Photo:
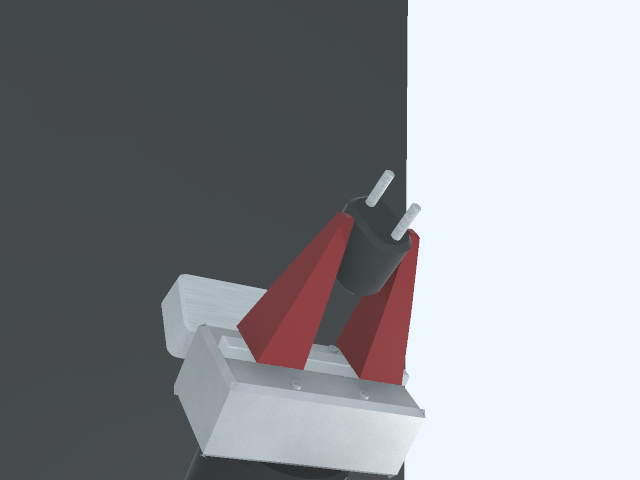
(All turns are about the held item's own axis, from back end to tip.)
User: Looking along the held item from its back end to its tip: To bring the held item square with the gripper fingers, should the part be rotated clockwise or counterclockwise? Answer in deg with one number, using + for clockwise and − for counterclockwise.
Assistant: -23
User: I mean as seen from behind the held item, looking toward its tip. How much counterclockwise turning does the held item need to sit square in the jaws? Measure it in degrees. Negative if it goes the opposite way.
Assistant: 23
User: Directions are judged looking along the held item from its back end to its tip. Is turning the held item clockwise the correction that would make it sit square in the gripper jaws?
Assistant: No
